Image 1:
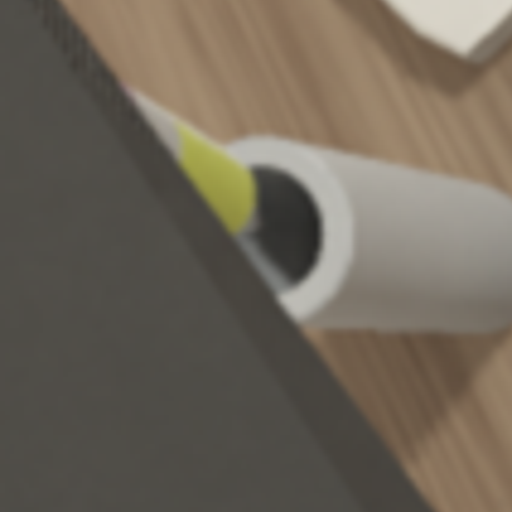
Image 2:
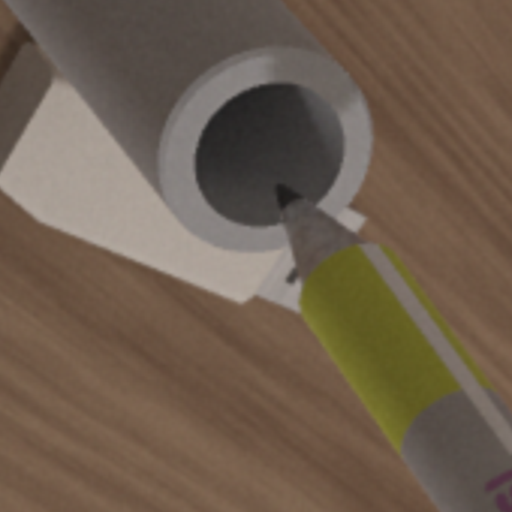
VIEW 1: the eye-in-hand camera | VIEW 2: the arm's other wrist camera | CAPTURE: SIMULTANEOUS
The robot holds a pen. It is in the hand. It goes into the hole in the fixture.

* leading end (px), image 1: [258, 226]
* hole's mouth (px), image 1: [262, 229]
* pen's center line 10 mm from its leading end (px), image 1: [212, 198]
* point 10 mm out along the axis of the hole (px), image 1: [217, 224]
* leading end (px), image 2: [279, 187]
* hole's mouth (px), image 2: [271, 156]
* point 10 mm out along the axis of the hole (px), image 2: [333, 230]
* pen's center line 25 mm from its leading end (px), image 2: [452, 428]
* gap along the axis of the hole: 3.3 mm
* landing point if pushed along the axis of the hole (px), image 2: [259, 163]
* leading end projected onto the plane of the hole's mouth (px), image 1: [272, 228]
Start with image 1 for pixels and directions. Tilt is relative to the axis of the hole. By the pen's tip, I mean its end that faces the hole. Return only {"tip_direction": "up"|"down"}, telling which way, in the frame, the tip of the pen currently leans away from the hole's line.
{"tip_direction": "down"}
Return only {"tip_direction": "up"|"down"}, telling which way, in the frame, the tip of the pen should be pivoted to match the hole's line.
{"tip_direction": "up"}
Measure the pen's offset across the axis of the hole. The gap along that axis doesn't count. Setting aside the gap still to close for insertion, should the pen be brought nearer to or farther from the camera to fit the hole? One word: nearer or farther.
farther
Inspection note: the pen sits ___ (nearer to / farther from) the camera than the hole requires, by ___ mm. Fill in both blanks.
Nearer to, 1.0 mm
